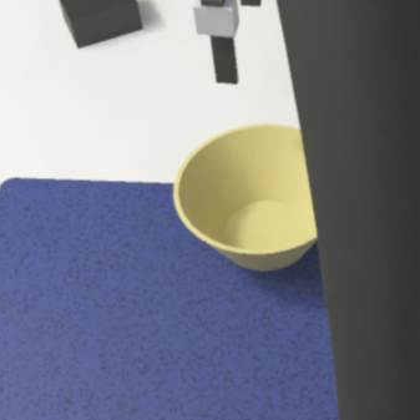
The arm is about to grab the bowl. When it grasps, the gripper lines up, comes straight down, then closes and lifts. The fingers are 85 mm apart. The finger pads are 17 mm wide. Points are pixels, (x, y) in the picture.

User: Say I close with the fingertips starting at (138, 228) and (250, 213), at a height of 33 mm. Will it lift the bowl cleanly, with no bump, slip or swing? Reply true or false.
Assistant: false
